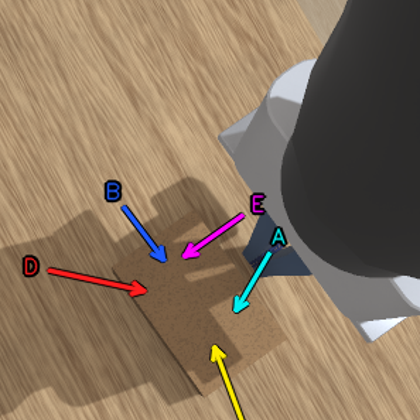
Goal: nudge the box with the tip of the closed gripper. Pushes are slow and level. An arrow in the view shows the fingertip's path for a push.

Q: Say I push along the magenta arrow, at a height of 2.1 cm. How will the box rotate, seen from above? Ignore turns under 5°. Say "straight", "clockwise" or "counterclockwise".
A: counterclockwise
